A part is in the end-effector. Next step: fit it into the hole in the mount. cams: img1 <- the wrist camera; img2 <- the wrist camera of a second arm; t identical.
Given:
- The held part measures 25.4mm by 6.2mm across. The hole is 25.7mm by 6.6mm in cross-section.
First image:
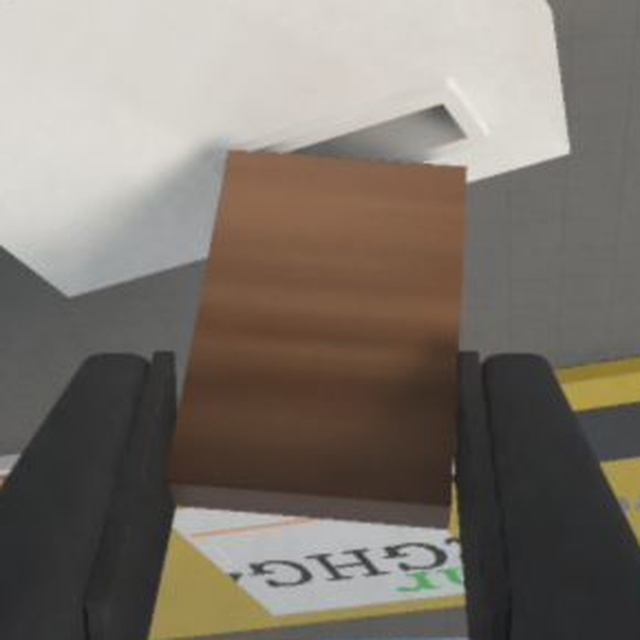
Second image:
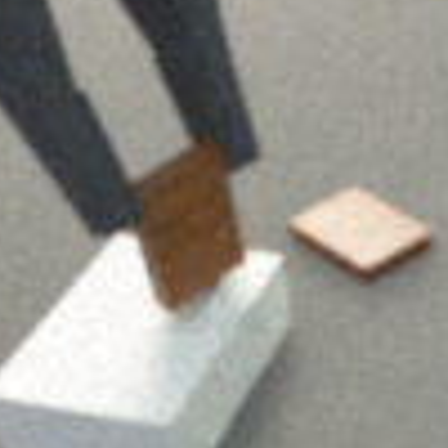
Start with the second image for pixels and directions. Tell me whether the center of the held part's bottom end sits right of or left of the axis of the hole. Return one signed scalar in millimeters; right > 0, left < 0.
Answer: 0.1
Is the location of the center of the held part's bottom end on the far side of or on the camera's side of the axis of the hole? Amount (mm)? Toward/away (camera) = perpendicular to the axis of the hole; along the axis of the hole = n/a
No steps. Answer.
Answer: 0.0 mm
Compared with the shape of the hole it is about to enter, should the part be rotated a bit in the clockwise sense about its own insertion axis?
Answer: No
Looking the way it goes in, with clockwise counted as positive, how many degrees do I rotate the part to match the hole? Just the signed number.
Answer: -26.8
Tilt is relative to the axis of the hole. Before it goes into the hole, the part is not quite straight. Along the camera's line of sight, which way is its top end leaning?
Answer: Toward the camera
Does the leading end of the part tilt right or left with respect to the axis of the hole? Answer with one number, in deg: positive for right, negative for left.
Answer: 2.7
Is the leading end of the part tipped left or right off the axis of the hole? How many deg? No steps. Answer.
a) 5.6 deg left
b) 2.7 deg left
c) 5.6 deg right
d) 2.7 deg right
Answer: d
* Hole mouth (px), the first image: (347, 153)
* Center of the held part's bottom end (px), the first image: (347, 172)
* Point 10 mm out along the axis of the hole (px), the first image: (346, 232)
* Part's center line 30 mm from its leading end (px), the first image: (315, 446)
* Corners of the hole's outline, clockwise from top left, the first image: (230, 169), (442, 103), (468, 137), (260, 200)
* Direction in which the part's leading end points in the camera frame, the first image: [0.09, -0.75, 0.65]
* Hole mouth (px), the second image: (203, 291)
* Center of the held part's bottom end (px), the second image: (201, 283)
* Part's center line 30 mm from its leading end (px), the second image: (176, 186)
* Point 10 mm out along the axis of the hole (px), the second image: (196, 258)
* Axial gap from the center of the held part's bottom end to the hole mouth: 2.5 mm
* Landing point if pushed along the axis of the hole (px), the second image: (203, 291)
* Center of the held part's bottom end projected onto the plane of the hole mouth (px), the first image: (348, 154)
